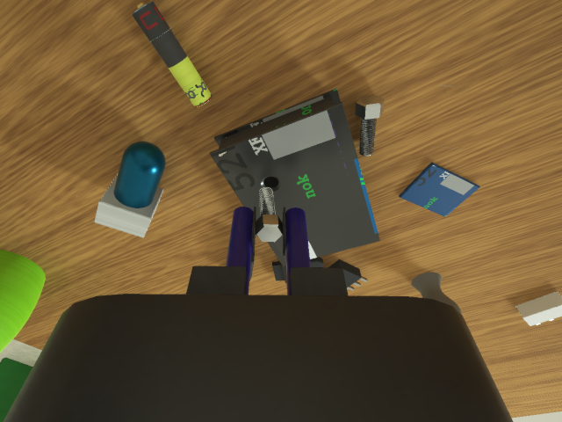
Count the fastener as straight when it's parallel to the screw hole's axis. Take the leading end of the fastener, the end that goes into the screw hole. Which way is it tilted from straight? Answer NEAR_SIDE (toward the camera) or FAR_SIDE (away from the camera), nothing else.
NEAR_SIDE
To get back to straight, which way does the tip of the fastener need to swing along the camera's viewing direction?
Away from the camera
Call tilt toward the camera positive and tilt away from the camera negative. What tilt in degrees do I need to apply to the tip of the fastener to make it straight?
-2°
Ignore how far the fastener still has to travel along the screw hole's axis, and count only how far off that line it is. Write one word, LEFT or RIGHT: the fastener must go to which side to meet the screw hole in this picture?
RIGHT
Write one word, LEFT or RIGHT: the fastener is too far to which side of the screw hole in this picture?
LEFT
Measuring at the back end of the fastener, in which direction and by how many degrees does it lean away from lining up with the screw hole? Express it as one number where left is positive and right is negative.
-5°
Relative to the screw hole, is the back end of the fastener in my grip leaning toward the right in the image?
Yes
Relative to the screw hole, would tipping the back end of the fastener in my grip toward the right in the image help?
No
